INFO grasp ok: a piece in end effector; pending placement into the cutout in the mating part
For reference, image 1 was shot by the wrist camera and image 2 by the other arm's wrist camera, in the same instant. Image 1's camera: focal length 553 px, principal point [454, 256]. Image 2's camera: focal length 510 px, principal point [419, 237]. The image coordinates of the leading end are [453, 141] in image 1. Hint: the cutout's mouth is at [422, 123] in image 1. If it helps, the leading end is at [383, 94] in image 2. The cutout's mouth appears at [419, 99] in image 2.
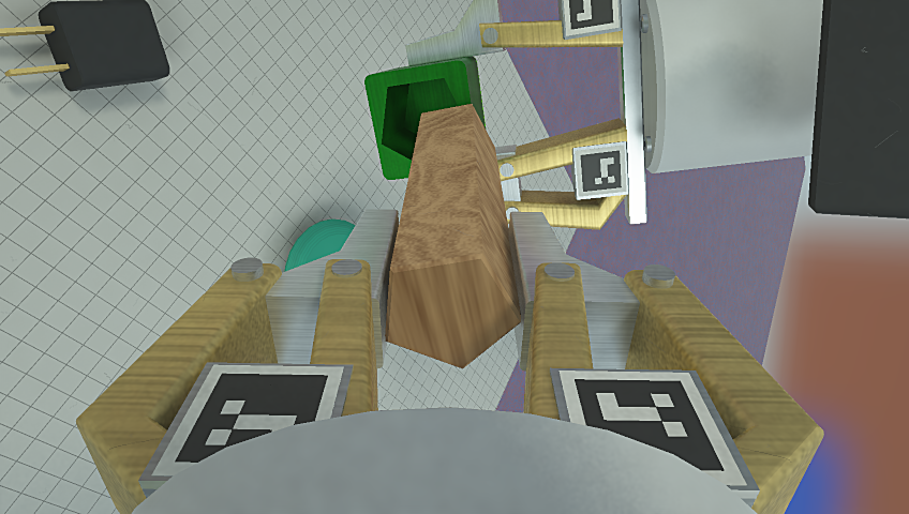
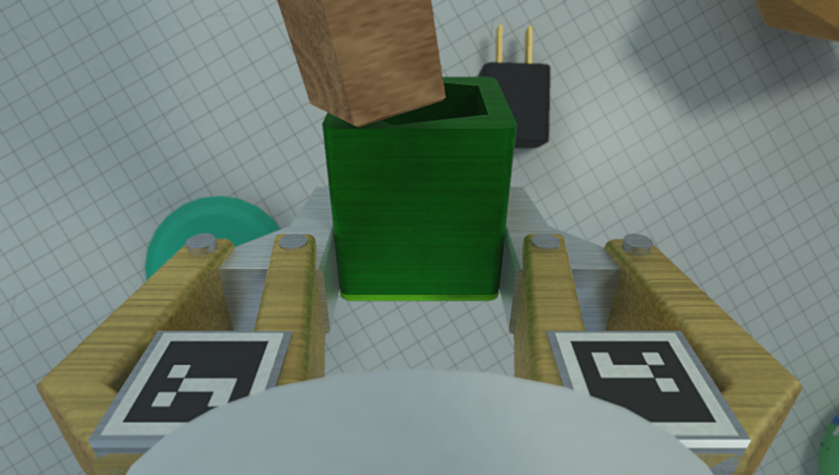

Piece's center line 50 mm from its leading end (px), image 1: [451, 220]
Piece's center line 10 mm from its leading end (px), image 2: [369, 31]
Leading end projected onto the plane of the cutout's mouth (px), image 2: [384, 115]
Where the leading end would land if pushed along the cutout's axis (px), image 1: [454, 139]
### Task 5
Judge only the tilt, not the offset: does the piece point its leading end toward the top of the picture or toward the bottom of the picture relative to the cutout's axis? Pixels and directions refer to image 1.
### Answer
Up
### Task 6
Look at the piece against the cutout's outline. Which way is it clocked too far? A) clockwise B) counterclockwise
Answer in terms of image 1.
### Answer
B
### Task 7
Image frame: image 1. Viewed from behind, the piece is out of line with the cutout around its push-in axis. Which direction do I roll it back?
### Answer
Clockwise
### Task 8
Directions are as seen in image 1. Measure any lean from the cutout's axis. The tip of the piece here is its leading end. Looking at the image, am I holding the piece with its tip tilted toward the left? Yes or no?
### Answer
Yes
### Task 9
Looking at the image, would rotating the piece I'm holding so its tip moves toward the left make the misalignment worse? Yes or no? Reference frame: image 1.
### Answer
Yes
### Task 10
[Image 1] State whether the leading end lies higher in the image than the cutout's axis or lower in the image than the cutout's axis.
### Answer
Lower
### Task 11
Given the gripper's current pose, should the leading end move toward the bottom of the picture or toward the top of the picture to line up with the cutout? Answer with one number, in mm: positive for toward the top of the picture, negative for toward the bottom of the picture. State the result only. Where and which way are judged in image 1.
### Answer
4.5
